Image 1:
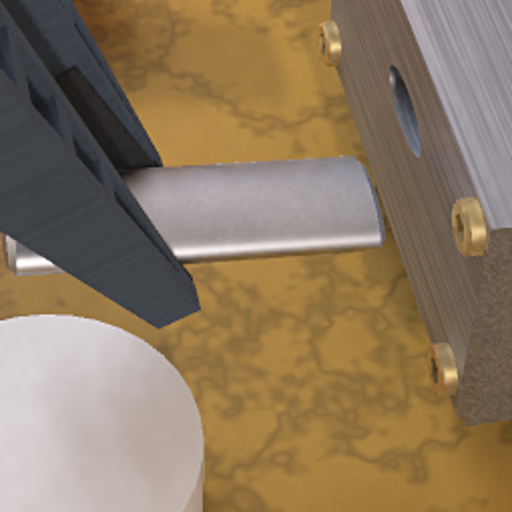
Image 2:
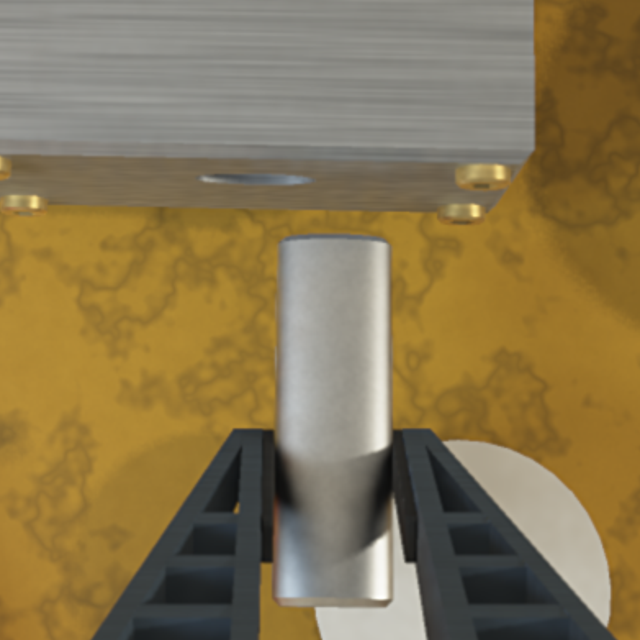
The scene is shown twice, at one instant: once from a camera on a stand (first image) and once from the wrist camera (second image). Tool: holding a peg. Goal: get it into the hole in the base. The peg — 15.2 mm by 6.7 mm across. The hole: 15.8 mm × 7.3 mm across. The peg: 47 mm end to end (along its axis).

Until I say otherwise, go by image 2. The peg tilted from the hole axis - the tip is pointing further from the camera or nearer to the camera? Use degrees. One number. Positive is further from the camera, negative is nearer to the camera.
7
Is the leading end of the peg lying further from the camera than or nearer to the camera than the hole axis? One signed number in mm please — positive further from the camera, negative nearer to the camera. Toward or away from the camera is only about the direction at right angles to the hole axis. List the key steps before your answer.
Image 2: tip at (334, 238), hole at (255, 179)
Image 1: tip at (371, 202), hole at (404, 110)
Let g be the gap along the axis, d the offset away from image 2's camera, and s the offset to the right in image 2
s ≈ 10.6 mm
In image 2 it looks 7.6 mm out along the axis: 0.98 g + 0.19 d - 0.01 s = 7.6
In image 1 it looks 11.1 mm across the axis (down is positive): 0.69 d + 0.73 s = 11.1
Solving: g = 6.9 mm, d = 4.9 mm
Answer: 4.9
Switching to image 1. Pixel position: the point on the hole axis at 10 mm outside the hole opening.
(330, 119)
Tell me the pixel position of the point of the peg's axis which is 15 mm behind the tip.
(258, 209)
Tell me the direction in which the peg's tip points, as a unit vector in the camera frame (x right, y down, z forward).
[0.97, -0.07, 0.23]
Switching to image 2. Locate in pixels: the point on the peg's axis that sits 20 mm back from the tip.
(333, 388)
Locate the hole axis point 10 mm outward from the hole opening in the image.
(253, 255)
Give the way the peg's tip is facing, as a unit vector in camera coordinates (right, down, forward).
[0.01, -0.96, 0.27]
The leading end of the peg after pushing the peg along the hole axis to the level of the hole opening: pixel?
(335, 188)
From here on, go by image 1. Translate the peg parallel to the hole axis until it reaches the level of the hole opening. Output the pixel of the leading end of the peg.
(422, 195)
